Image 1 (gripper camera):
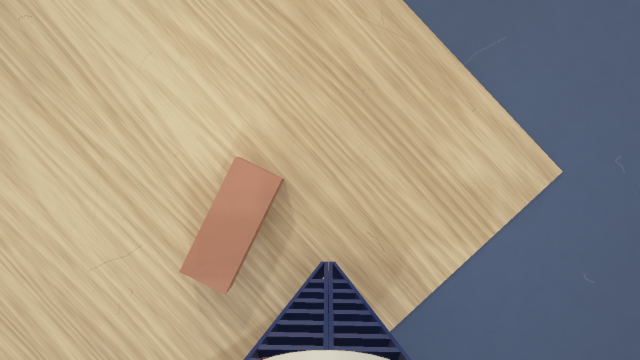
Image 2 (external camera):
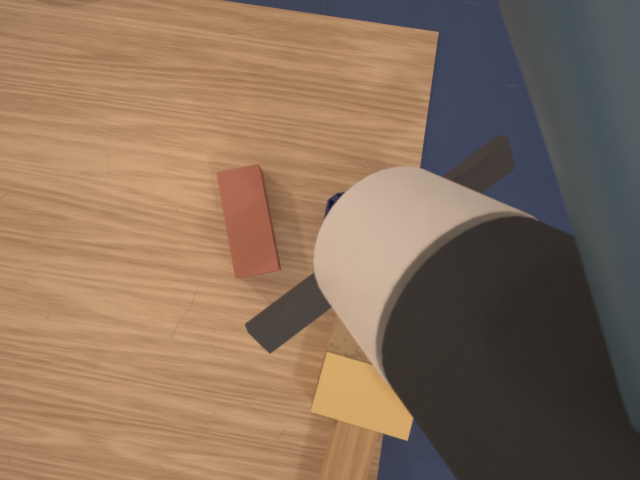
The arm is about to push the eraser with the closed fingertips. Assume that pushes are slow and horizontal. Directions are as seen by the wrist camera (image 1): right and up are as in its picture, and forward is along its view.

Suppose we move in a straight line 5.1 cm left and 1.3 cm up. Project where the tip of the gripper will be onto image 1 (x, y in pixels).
(202, 236)

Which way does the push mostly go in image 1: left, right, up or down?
left

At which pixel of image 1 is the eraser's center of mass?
(233, 223)

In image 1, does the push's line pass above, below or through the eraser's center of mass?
Below it

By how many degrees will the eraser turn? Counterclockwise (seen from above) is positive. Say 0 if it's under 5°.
-44
